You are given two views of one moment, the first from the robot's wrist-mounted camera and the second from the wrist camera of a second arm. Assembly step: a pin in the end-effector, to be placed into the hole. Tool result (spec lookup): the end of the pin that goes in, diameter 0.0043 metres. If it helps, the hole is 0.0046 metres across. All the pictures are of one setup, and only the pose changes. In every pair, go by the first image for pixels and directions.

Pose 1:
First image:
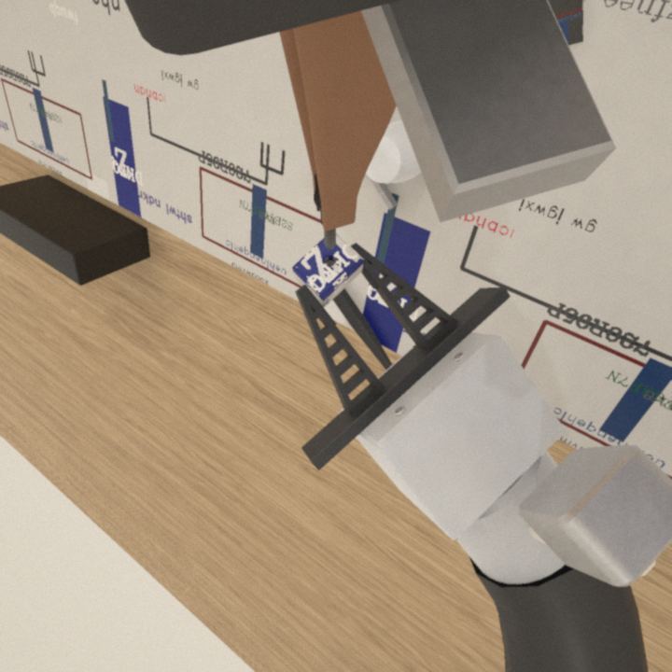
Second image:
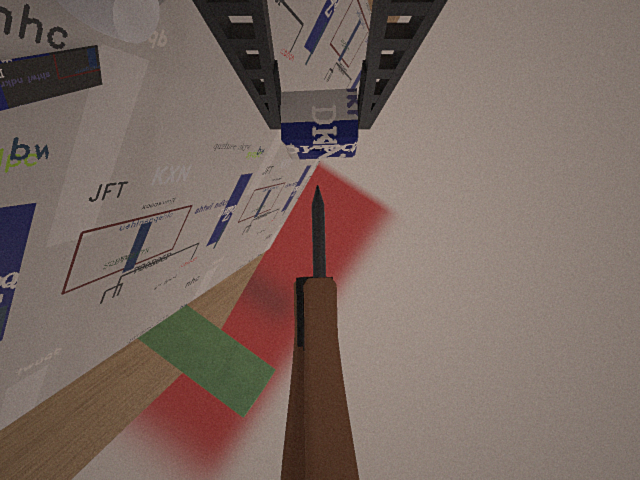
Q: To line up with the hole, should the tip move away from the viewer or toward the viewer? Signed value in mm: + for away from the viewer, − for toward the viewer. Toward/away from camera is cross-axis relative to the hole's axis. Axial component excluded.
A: 0.0

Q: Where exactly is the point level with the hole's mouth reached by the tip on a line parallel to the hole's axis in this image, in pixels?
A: (330, 259)

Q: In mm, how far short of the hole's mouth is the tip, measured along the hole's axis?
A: 11.0 mm

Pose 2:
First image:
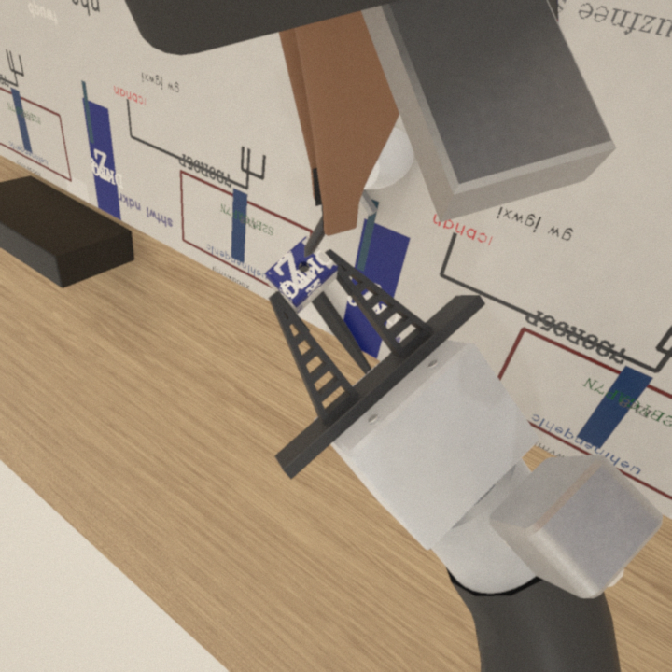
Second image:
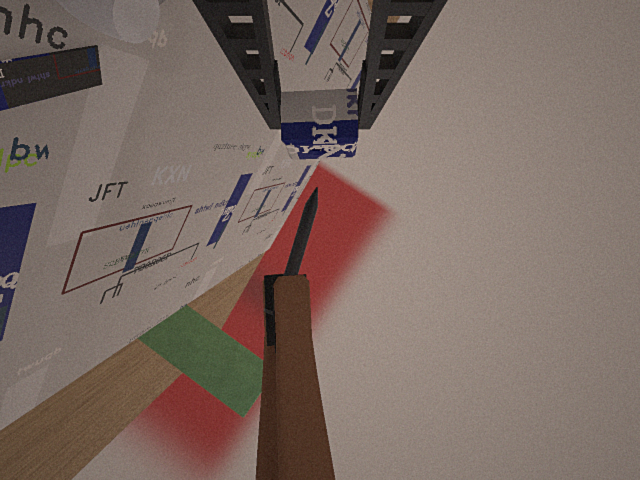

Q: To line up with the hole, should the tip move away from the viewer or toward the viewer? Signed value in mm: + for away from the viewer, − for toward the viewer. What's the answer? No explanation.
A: 0.8

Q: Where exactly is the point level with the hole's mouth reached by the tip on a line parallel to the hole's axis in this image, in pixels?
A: (306, 267)

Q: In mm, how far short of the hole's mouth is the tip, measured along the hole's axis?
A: 11.9 mm

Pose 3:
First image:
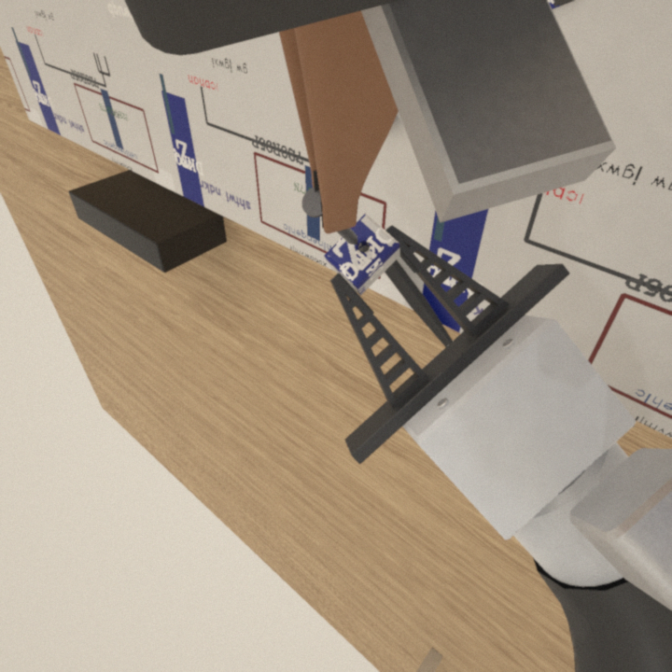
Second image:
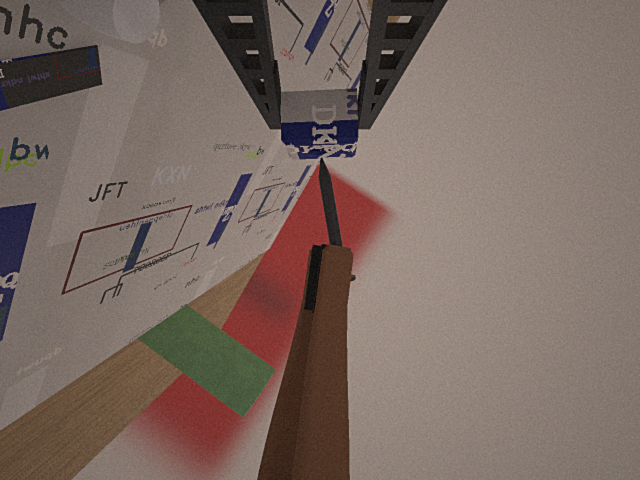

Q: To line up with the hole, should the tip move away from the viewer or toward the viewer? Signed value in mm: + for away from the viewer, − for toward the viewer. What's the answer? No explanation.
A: -0.9

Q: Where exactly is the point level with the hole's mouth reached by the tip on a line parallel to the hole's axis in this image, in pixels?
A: (357, 245)

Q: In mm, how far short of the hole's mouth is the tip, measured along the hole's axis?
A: 1.5 mm

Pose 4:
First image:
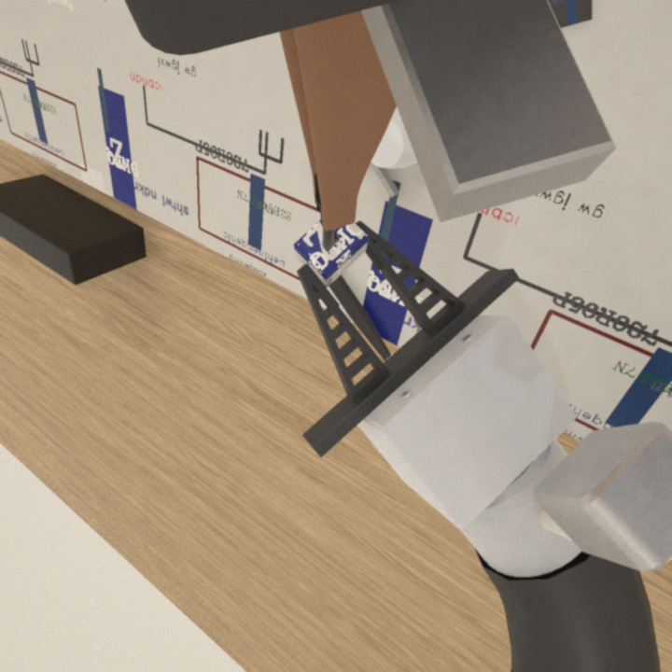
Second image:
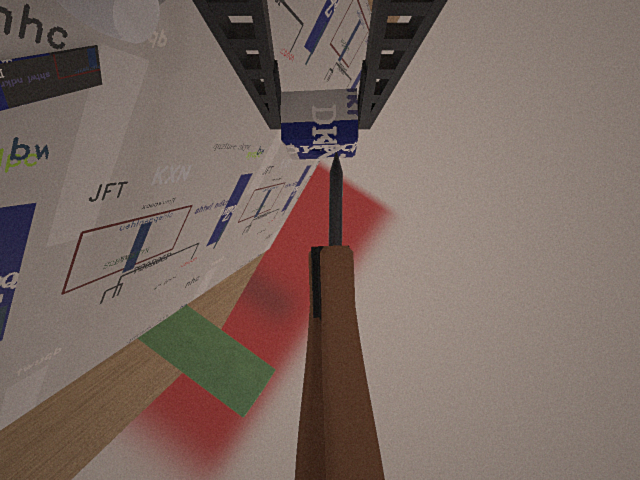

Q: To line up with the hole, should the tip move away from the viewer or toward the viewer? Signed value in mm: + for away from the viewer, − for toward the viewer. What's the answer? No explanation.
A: 6.6

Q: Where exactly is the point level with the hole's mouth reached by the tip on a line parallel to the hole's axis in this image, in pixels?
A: (327, 252)

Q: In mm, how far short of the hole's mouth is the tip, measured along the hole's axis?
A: 1.3 mm

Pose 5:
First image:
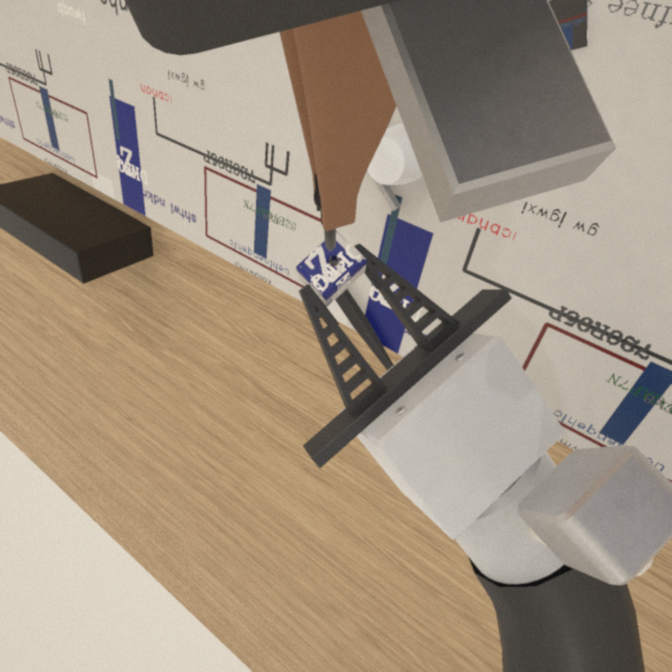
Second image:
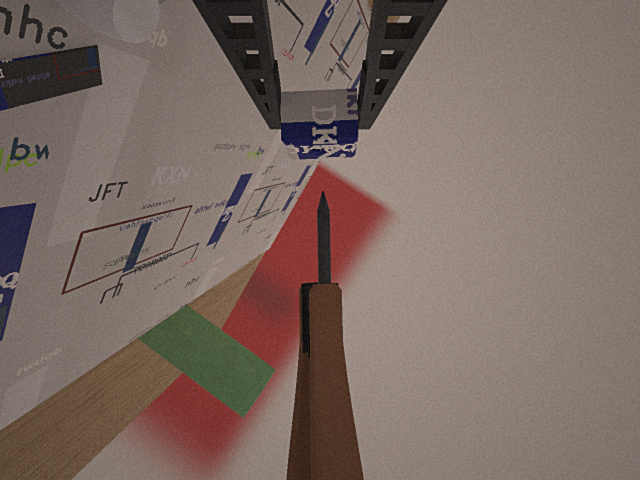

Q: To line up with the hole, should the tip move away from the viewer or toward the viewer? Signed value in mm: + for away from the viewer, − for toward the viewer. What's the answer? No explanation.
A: 1.2

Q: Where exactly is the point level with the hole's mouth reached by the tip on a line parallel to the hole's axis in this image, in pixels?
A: (330, 262)

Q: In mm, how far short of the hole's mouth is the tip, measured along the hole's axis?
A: 12.9 mm

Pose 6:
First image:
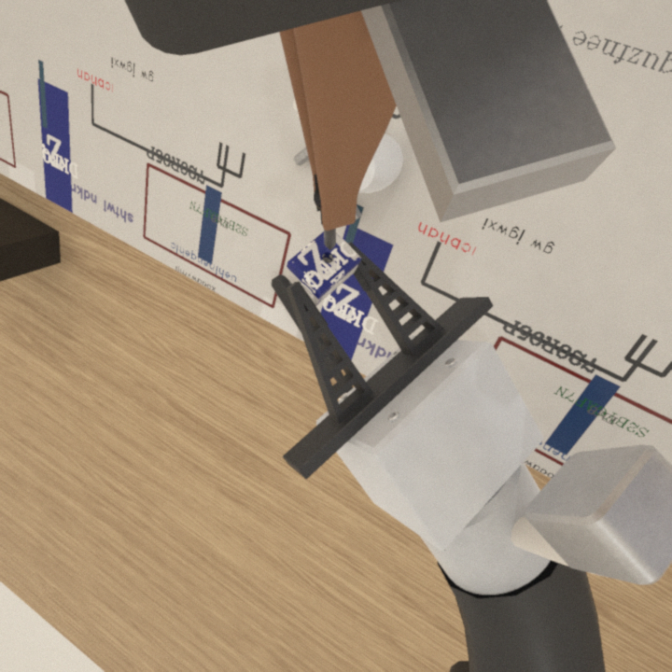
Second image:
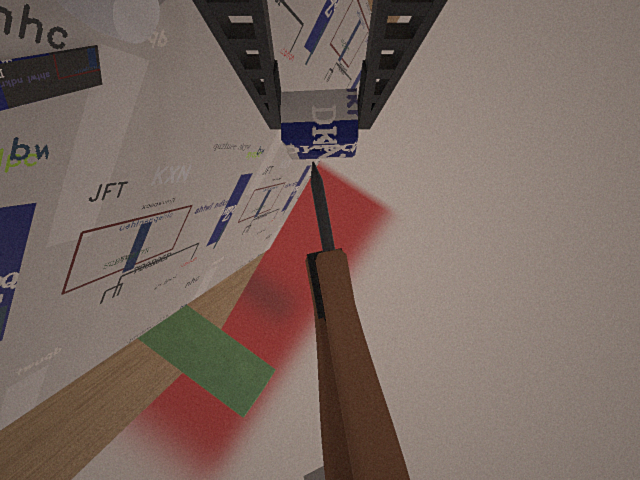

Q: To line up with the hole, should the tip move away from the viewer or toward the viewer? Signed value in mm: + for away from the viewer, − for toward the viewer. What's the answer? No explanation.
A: -1.7

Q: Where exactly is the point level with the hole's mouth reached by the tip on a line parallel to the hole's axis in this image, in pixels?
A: (329, 252)

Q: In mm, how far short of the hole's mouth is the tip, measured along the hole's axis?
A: 2.9 mm
